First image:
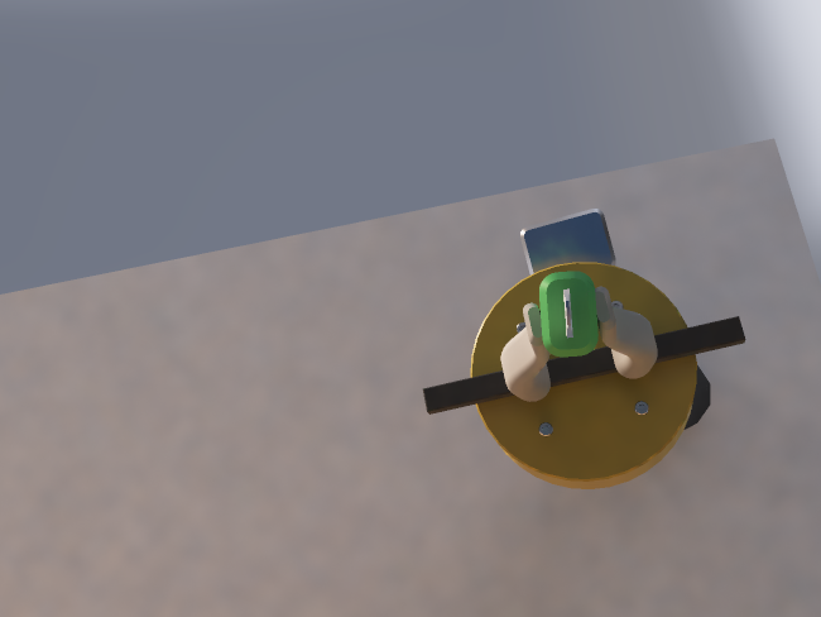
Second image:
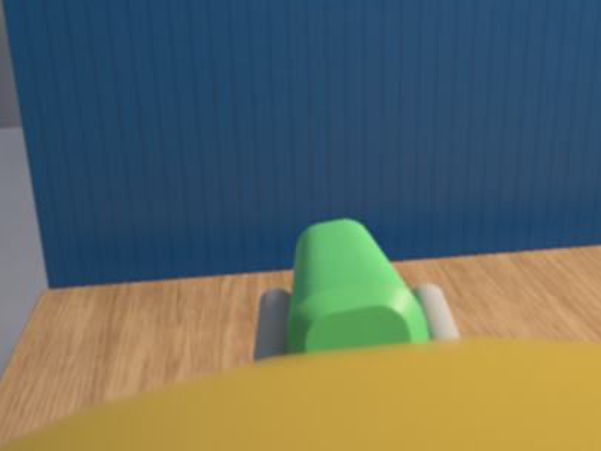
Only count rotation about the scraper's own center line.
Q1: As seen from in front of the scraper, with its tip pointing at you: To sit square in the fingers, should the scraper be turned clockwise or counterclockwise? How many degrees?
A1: Counterclockwise, 9°
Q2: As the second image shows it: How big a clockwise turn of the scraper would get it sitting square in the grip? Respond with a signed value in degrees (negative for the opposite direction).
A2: 9
